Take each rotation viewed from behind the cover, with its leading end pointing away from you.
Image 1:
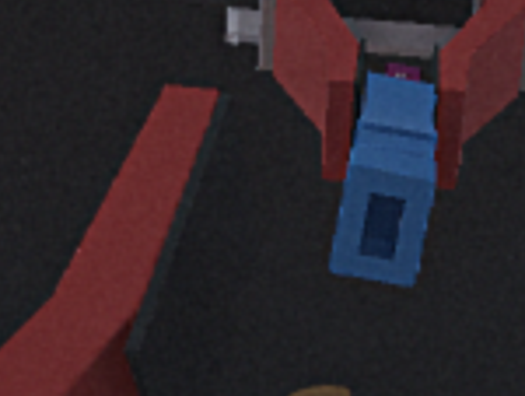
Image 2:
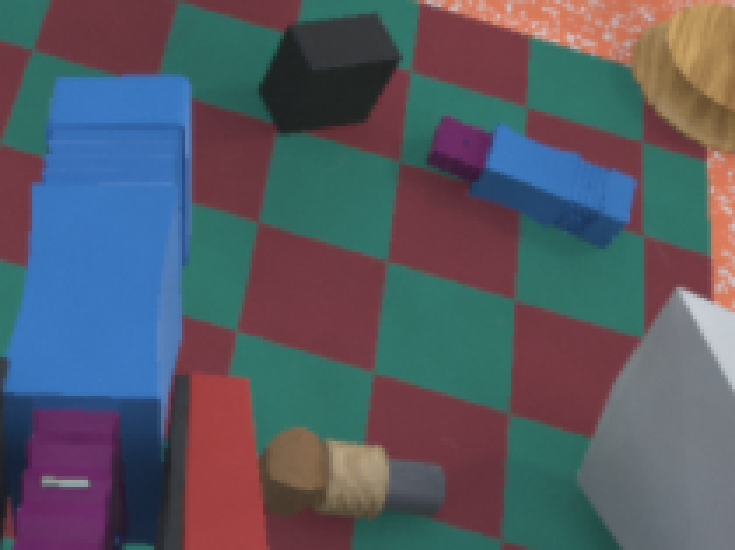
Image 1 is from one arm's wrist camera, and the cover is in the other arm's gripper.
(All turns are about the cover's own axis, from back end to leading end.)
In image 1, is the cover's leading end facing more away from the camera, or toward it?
Toward
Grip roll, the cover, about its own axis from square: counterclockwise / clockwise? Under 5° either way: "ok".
Counterclockwise
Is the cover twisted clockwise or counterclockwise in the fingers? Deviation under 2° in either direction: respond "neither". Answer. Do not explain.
Counterclockwise
